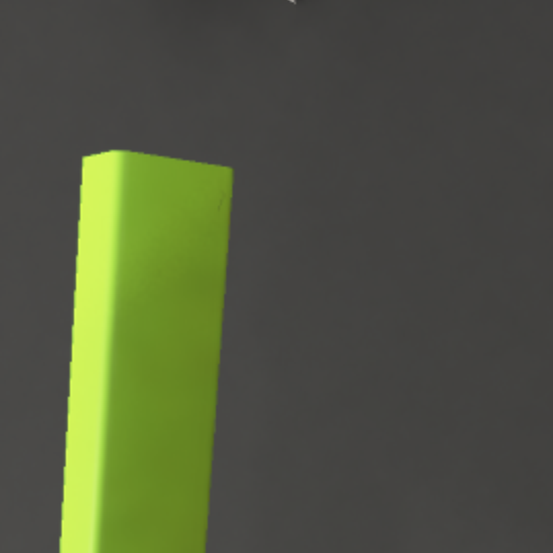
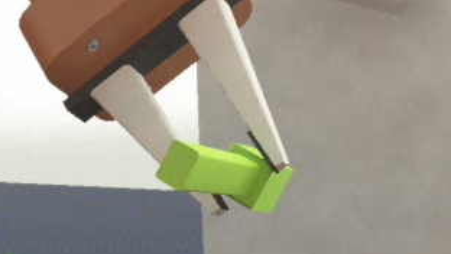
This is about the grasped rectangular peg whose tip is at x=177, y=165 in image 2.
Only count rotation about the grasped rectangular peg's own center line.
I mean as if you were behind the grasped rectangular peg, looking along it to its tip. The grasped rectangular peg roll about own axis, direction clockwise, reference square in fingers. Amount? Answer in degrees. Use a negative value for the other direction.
24
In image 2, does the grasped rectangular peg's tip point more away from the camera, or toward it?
toward
